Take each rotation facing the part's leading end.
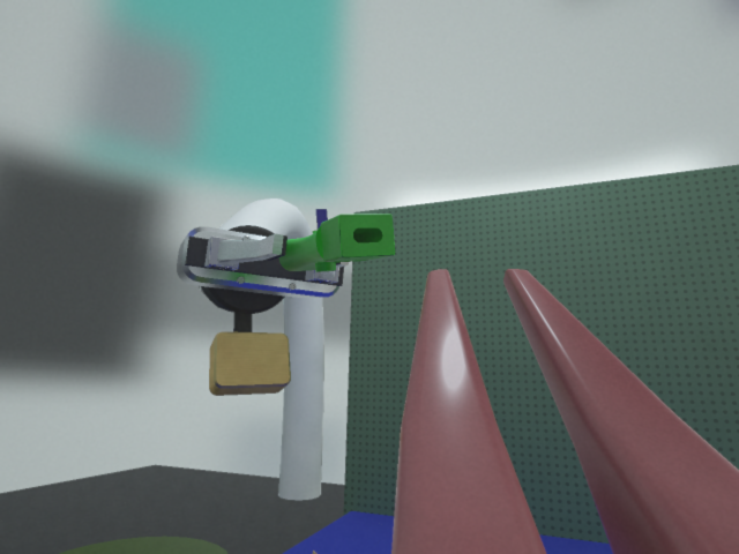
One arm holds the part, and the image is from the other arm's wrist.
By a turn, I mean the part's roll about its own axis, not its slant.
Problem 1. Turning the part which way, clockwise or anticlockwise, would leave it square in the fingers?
clockwise
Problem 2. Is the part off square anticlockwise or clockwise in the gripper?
anticlockwise
